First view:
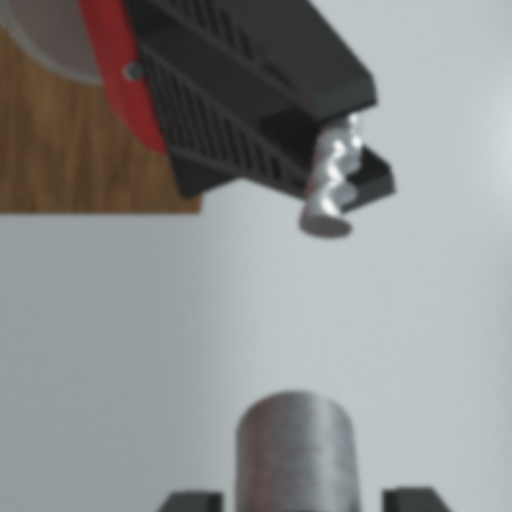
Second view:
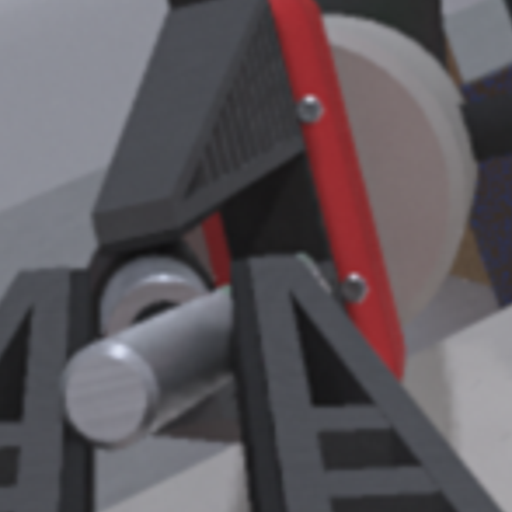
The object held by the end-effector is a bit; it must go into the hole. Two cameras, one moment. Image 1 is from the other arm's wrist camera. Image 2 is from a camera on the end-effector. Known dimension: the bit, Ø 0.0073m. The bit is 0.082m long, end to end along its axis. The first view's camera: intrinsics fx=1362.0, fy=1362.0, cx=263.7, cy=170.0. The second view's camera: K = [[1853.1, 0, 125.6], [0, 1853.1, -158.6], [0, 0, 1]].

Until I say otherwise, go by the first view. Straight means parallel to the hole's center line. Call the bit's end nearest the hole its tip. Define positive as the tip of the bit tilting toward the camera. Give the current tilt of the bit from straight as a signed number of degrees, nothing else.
17
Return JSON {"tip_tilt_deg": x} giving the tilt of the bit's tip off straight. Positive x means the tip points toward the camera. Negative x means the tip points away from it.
{"tip_tilt_deg": 17}
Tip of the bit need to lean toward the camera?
No
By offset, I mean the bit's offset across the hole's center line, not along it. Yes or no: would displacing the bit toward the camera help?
No
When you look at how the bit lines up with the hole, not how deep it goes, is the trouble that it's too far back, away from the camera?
No
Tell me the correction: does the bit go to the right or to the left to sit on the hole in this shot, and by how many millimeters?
To the left, 5.8 millimeters
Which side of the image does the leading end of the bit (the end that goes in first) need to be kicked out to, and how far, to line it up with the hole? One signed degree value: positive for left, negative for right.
-5°
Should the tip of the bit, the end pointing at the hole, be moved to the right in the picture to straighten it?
Yes
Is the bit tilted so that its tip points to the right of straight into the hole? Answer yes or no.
no
